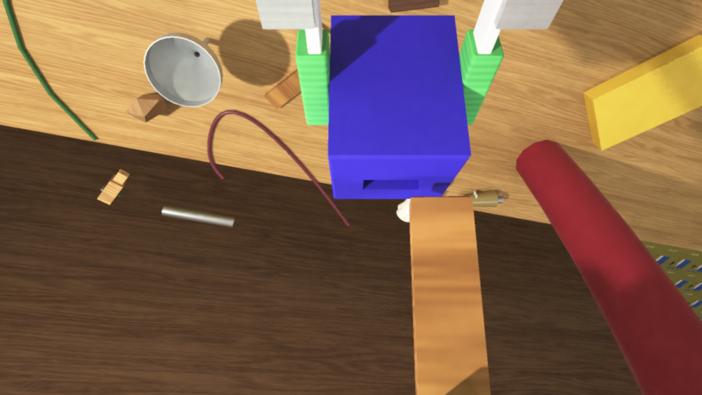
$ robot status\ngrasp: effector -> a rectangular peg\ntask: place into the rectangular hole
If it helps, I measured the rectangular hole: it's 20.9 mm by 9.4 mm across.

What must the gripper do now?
Turn the rectangular peg 4° clockwise, as seen from its rear end. Move the rectangular peg 15.8 mm left and 2.2 mm away from the camera. Then slide it straight in.
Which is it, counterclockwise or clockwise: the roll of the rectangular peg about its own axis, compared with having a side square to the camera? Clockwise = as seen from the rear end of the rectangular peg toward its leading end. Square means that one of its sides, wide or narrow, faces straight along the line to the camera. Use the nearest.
Clockwise
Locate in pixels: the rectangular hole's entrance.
(392, 184)
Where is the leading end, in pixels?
(439, 199)
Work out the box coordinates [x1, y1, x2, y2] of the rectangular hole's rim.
[362, 180, 423, 189]
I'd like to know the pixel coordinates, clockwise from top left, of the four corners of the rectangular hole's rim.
(363, 180), (423, 180), (419, 189), (362, 189)
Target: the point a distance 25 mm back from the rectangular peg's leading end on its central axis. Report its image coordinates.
(444, 274)
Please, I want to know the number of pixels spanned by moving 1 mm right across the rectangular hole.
2.8
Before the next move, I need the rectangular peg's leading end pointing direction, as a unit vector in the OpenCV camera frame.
[0.02, -0.95, 0.32]
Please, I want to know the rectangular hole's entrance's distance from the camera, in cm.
13.1 cm
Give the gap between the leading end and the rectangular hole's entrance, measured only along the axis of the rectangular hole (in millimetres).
7.3
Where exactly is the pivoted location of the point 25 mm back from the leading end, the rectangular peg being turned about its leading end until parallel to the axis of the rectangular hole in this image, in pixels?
(445, 274)
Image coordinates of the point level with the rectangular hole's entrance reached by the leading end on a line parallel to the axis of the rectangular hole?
(437, 179)
